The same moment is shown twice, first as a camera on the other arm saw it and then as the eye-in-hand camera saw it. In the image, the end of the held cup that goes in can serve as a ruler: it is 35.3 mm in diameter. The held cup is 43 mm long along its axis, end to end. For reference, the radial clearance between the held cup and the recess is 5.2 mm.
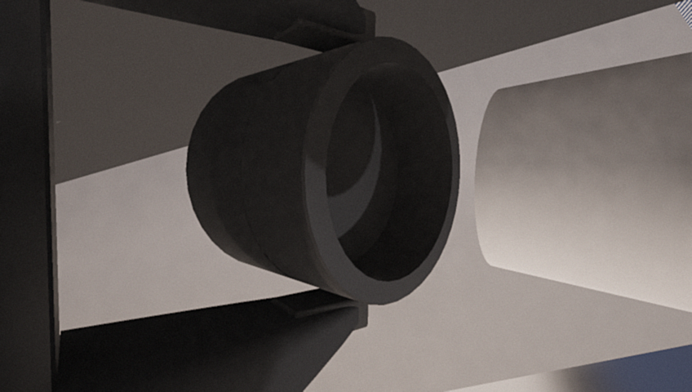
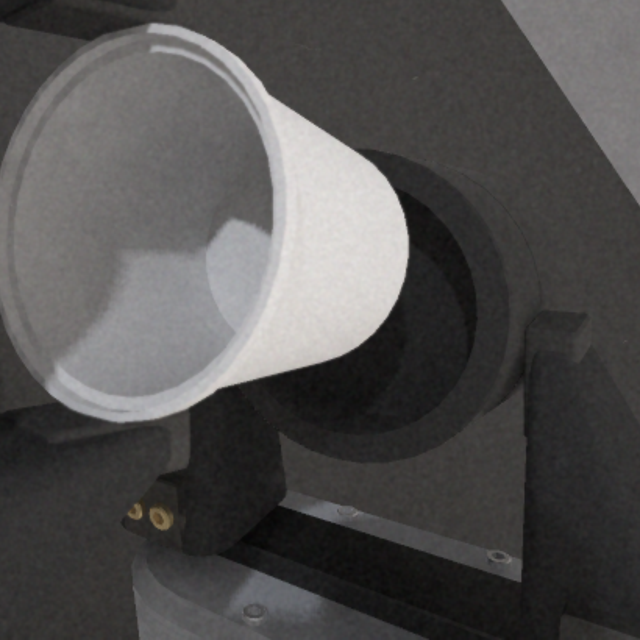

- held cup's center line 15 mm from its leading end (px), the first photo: [591, 180]
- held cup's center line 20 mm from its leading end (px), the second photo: [224, 240]
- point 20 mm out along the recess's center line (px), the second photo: [282, 316]
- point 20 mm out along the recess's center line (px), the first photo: [497, 176]
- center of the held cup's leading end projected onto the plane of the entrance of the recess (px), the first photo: [427, 176]
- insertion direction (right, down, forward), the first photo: [-0.73, -0.06, 0.68]
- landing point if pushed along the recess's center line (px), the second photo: [343, 249]
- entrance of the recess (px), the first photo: [402, 174]
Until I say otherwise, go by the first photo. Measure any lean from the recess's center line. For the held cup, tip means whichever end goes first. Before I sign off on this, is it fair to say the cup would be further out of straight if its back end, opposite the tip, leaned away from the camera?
Yes
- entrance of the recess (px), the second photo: [339, 306]
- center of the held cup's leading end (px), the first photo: [502, 178]
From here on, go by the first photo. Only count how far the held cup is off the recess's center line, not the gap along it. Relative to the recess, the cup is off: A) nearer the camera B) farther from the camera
B
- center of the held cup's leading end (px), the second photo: [295, 251]
